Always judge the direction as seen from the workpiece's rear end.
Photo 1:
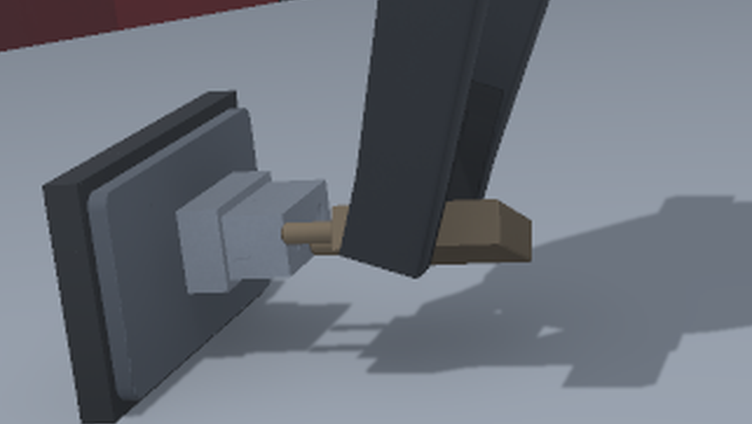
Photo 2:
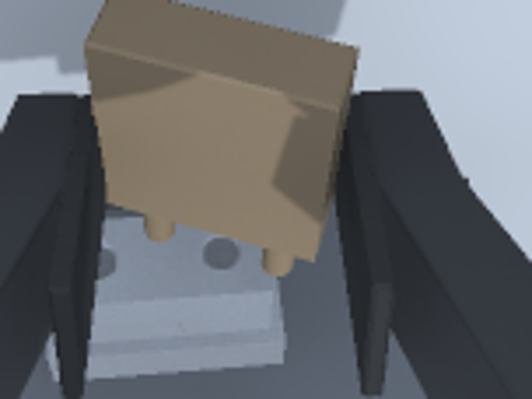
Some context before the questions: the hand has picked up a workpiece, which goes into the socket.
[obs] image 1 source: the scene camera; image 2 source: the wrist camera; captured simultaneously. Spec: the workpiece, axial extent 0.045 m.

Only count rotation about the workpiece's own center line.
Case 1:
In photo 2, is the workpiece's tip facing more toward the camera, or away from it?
Away

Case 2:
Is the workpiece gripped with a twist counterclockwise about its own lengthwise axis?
No
